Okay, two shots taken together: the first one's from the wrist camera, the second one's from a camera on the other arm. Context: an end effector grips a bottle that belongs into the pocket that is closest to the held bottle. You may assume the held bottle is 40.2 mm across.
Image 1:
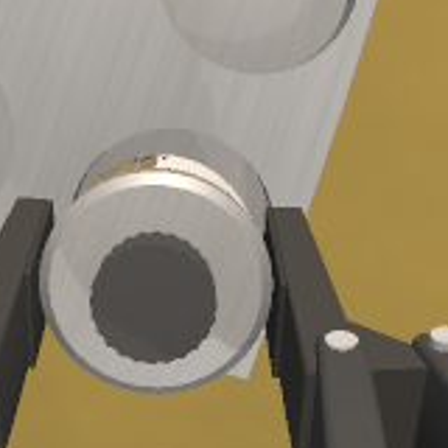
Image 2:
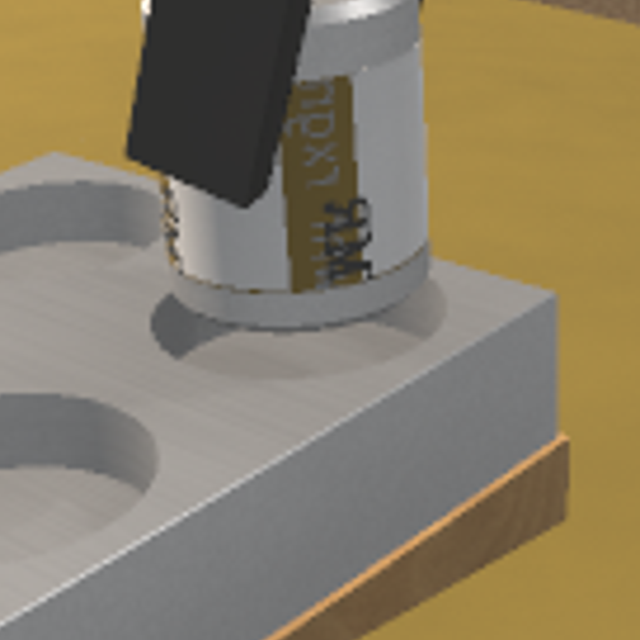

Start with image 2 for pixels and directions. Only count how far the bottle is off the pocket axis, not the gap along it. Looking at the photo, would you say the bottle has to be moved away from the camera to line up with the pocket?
Yes
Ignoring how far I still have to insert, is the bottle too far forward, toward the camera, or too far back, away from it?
It's too far forward.
